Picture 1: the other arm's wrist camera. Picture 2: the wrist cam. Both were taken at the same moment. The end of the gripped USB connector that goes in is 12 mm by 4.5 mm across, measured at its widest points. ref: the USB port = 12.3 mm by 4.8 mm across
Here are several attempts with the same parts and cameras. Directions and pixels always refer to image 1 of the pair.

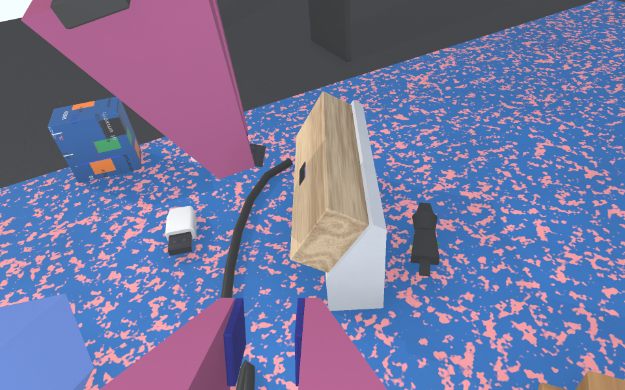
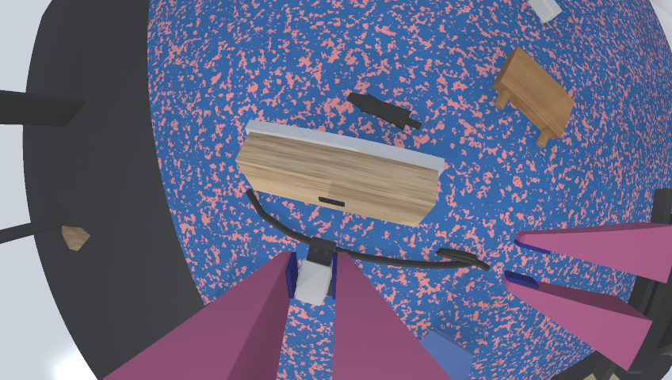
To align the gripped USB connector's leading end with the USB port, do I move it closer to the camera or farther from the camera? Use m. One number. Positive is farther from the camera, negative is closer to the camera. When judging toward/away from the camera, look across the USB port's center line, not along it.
0.0027
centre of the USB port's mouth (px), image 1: (302, 173)
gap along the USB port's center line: 0.0211 m

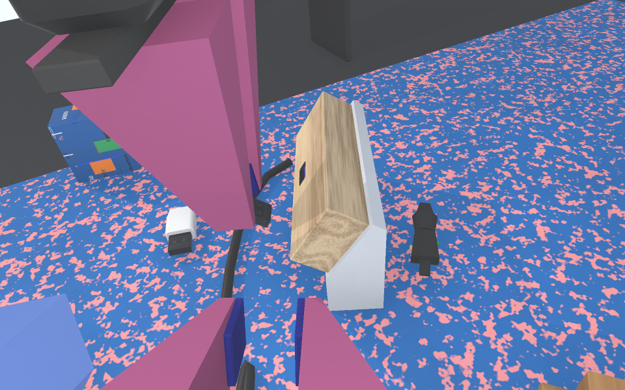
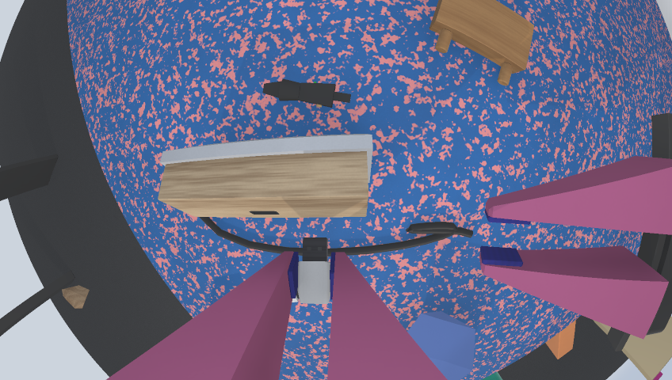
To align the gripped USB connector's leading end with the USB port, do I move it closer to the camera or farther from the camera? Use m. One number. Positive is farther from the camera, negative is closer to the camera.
0.0098
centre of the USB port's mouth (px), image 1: (302, 173)
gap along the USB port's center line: 0.0097 m

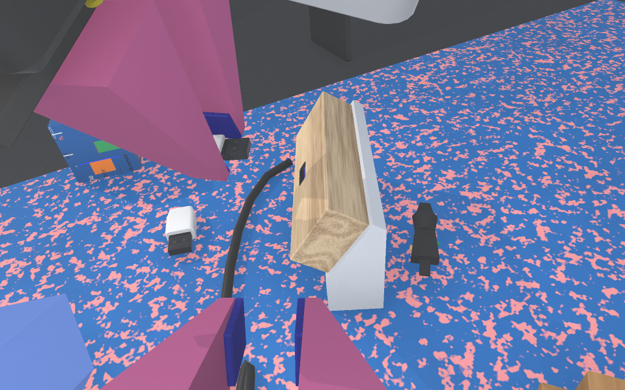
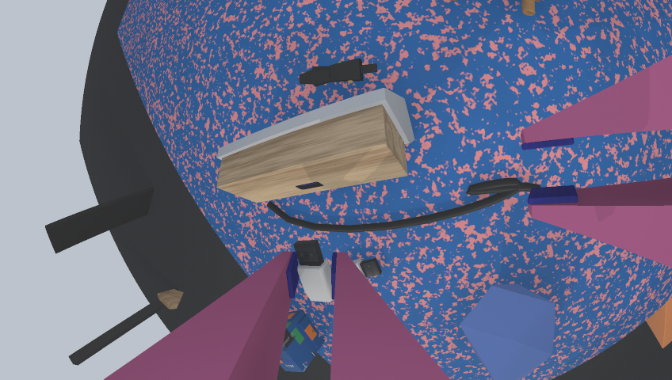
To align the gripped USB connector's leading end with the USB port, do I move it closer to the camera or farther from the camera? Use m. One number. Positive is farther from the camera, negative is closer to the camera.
0.0008
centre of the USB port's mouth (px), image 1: (302, 173)
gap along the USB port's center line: 0.0290 m

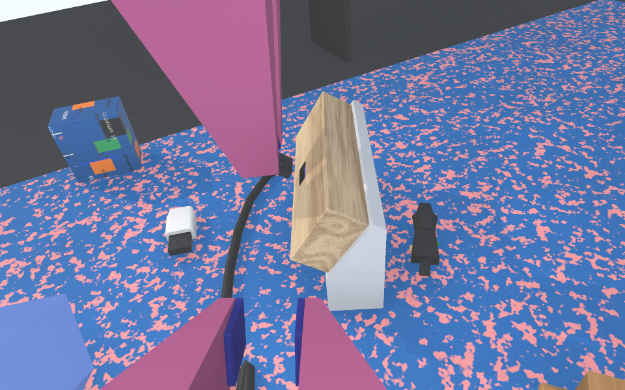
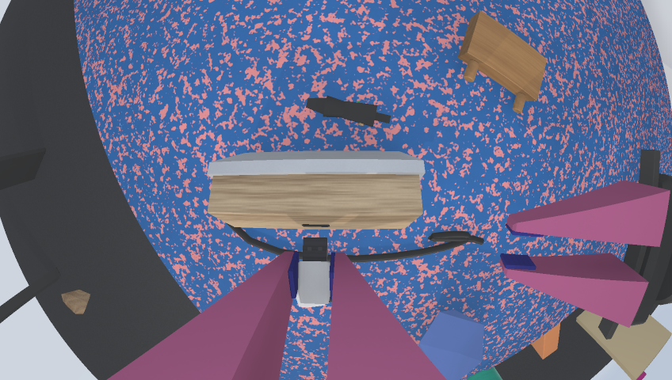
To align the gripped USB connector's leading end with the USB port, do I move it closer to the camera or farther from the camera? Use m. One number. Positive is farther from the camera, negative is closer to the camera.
0.0000
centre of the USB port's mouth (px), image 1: (302, 173)
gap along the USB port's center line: 0.0064 m

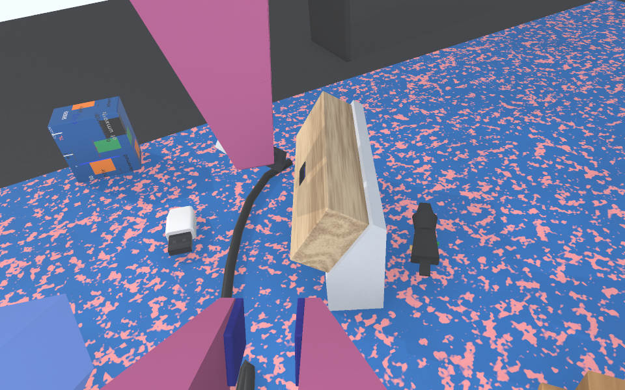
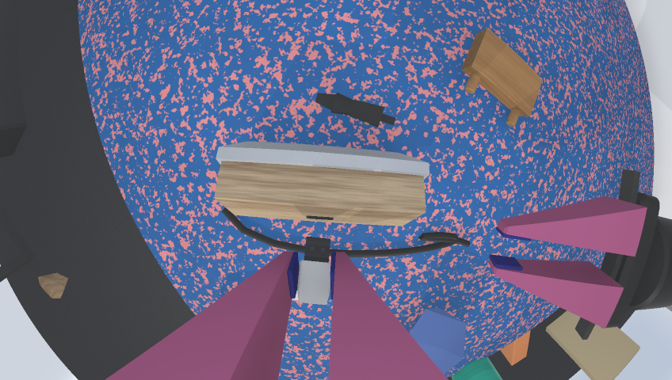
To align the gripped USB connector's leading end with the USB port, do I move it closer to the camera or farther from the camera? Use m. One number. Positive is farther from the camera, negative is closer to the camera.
0.0010
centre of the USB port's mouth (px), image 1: (302, 173)
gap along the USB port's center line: 0.0109 m

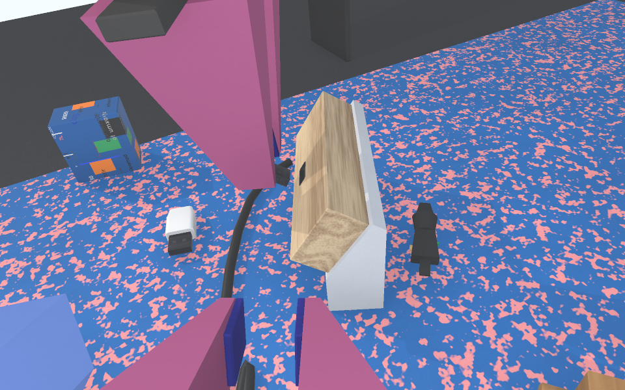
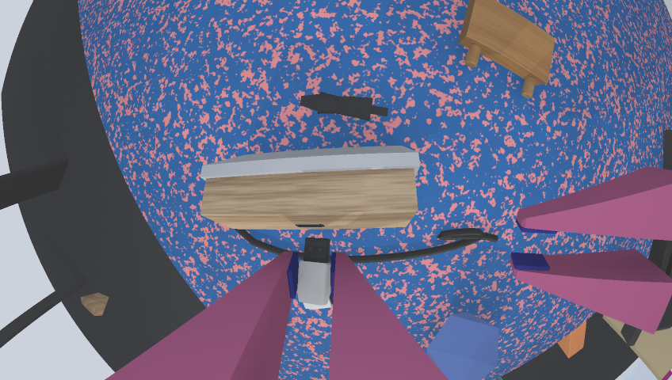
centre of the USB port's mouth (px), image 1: (302, 173)
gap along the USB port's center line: 0.0057 m
